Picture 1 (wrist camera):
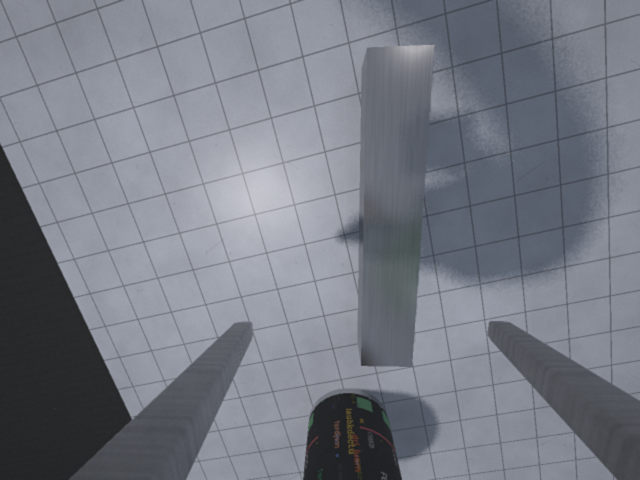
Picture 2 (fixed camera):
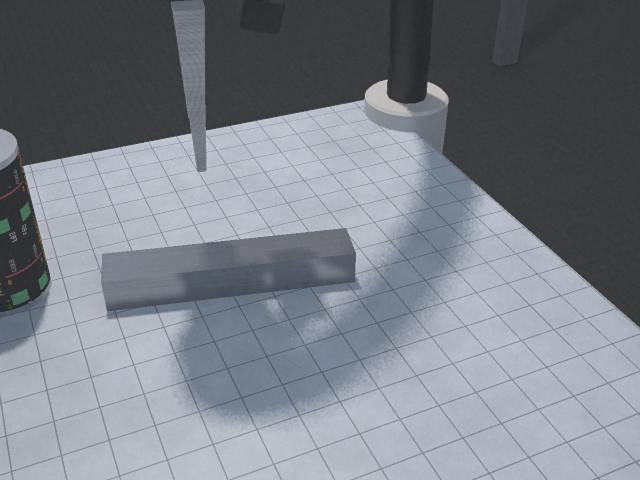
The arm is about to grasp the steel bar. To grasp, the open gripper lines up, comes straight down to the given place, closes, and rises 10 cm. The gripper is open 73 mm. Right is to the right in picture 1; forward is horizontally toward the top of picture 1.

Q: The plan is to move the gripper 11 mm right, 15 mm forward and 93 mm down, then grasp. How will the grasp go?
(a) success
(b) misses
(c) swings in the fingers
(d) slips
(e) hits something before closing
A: a

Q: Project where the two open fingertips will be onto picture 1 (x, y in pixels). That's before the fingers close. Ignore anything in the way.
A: (310, 229) and (427, 226)

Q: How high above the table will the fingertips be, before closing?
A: 19 mm

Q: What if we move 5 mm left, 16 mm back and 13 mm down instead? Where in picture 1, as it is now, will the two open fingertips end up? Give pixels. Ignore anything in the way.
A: (252, 348) and (450, 348)

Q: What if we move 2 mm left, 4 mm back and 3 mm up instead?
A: (243, 346) and (483, 347)

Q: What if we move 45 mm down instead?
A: (279, 278) and (435, 276)

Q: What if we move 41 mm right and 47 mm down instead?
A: (364, 277) and (522, 276)

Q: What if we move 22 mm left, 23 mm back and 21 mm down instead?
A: (218, 348) and (396, 349)

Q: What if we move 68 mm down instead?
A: (287, 263) and (419, 261)

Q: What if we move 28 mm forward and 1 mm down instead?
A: (249, 244) and (498, 239)
